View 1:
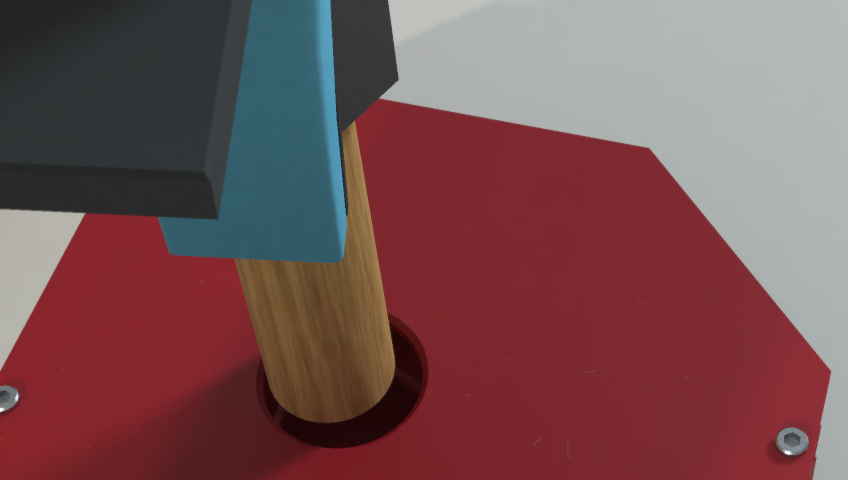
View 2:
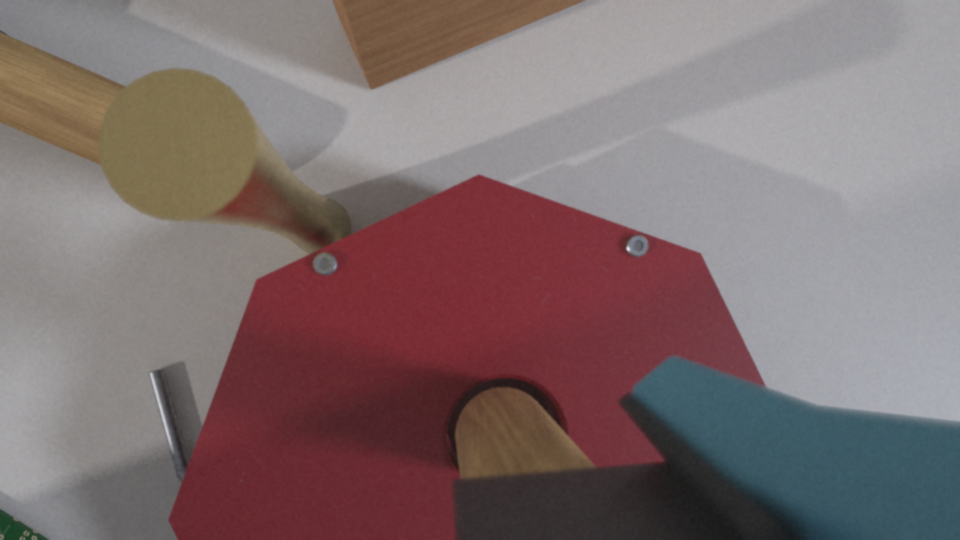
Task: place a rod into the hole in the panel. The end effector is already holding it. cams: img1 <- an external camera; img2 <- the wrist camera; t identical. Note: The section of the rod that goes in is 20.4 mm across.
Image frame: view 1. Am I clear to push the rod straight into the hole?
Yes. It's lined up and straight, so slide it straight in.
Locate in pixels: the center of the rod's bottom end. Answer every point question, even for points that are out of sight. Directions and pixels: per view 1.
(332, 374)
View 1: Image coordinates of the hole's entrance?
(341, 375)
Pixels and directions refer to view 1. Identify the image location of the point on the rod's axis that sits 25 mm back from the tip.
(312, 283)
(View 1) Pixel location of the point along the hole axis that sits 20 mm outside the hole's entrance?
(326, 303)
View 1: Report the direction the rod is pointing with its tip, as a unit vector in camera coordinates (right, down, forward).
[0.08, 0.61, 0.79]
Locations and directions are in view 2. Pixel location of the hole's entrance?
(505, 437)
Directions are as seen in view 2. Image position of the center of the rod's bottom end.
(501, 432)
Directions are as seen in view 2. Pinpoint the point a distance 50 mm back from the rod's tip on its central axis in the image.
(542, 521)
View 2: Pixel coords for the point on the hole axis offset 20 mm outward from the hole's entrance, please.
(518, 463)
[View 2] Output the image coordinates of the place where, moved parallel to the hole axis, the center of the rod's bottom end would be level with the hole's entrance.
(501, 432)
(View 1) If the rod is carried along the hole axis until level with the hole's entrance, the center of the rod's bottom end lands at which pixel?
(332, 375)
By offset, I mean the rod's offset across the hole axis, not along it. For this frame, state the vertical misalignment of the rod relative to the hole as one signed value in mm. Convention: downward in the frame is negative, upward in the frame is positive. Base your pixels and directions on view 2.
+1 mm
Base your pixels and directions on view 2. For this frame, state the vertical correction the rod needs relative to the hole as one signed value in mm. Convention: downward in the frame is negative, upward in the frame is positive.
-1 mm
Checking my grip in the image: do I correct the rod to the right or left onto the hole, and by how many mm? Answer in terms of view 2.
Right, 1 mm
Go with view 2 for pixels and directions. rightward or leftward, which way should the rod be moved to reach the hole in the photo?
rightward
